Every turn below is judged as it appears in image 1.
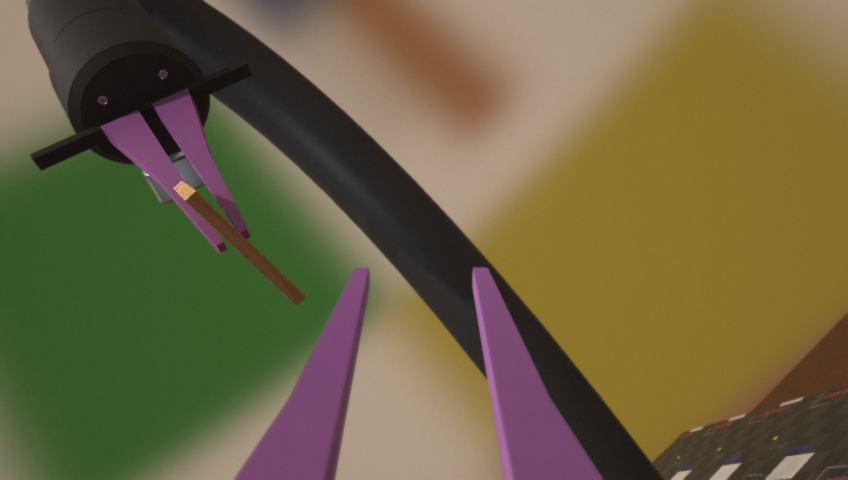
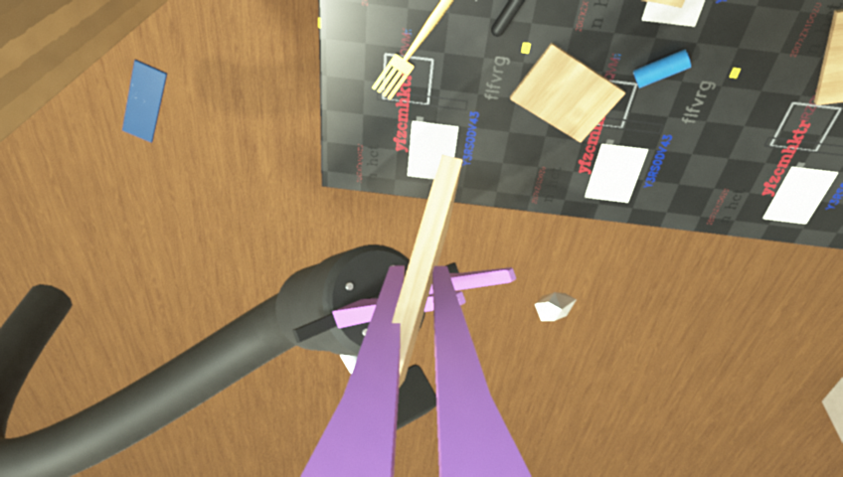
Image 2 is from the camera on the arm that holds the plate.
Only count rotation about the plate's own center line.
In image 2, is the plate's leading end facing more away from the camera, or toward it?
away
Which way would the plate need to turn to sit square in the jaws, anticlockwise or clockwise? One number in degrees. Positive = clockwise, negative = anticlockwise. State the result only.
+16
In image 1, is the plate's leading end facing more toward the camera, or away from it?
toward
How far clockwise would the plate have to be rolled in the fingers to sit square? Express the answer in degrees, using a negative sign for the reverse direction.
+16
